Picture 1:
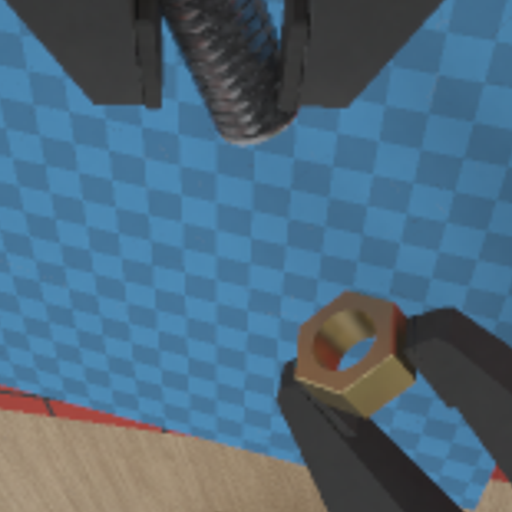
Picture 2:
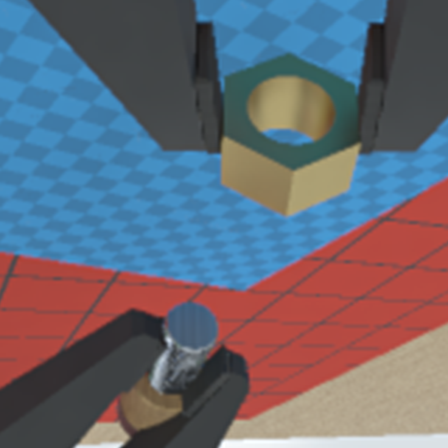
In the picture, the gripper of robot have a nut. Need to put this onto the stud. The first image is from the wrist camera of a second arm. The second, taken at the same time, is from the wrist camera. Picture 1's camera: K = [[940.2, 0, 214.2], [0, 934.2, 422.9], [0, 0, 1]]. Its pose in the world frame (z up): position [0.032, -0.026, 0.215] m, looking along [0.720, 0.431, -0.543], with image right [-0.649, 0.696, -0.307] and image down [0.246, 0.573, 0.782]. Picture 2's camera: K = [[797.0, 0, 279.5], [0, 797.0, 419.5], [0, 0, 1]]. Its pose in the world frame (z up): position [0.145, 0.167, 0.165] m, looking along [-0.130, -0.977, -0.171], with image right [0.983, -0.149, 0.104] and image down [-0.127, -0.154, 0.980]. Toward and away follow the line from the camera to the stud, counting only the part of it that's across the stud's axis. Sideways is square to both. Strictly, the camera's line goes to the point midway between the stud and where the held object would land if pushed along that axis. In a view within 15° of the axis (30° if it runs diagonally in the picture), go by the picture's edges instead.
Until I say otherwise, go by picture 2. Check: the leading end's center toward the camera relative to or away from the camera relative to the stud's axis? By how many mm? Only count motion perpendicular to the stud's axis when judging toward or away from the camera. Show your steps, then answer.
Picture 2: leading end at (284, 159), stud at (192, 325)
Picture 1: leading end at (343, 339), stud at (259, 115)
Let g be the gap along the axis, d the offset away from picture 2's camera, and s the offset to the right in picture 2
s ≈ 1.7 mm
In picture 2 it looks 29.0 mm out along the axis: 0.46 g + 0.89 d - 0.01 s = 29.0
In picture 1 it looks 41.2 mm out along the axis: 0.81 g - 0.58 d = 41.2
Solving: g = 54.2 mm, d = 4.6 mm
Final answer: away, 4.6 mm
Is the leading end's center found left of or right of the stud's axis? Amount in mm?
right, 1.7 mm
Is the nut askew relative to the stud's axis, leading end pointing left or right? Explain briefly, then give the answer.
Leading end at (284, 159)
10 mm back along its center line: (291, 110)
If it were straight, that would be at (305, 117)
The difference has a component of 15.3 px left
At about 7.12 px/mm, that's 15.3 / 7.12 = 2.1 mm
Its rear end leans asin(2.1 / 10) = 12° that way, so its leading end points right
Final answer: right
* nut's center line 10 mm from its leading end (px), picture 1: (367, 365)
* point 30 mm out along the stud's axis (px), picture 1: (322, 265)
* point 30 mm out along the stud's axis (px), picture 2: (225, 255)
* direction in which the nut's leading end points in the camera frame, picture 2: [-0.10, 0.40, 0.91]
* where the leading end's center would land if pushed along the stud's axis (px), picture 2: (208, 311)
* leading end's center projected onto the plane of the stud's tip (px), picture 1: (239, 101)
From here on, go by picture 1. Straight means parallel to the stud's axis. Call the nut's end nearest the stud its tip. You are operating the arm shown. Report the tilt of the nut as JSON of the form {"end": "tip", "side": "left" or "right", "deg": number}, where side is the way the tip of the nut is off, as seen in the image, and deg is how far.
{"end": "tip", "side": "left", "deg": 12}
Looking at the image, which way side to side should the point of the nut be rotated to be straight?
Right
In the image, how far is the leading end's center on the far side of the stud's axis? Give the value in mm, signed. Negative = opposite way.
+4.8
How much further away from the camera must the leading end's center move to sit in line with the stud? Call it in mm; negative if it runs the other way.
-4.8
